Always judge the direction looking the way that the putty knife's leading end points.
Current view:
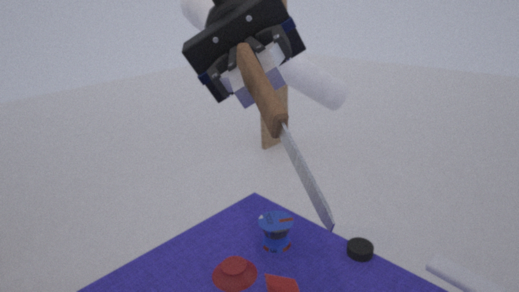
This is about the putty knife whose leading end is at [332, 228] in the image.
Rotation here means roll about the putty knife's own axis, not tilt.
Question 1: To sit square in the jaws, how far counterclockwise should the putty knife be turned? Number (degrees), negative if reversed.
-31
